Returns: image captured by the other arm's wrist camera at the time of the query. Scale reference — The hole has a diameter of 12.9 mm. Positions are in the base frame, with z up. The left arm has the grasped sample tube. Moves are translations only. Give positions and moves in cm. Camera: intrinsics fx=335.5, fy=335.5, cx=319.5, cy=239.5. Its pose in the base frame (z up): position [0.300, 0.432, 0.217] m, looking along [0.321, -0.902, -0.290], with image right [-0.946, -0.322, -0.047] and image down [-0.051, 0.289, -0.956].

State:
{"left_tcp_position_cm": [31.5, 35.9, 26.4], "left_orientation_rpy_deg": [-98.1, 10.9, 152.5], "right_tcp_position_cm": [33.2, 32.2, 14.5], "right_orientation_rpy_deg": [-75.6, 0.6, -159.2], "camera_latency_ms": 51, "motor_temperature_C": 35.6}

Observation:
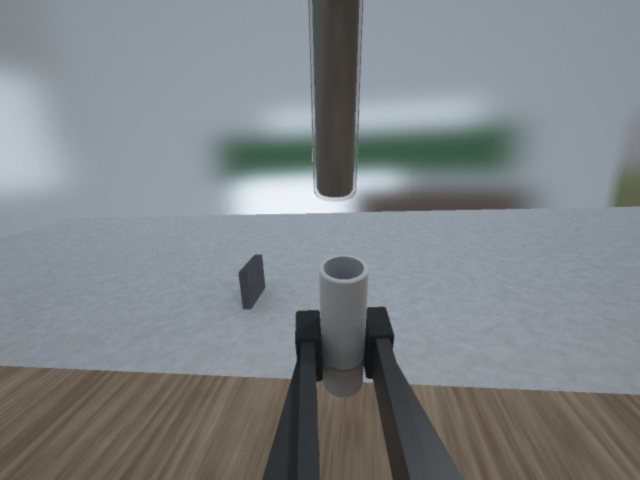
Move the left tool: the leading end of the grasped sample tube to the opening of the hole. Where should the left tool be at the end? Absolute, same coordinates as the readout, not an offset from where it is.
[31.7, 34.4, 23.8]

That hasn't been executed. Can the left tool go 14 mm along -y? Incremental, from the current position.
[0.0, -1.4, 0.0]
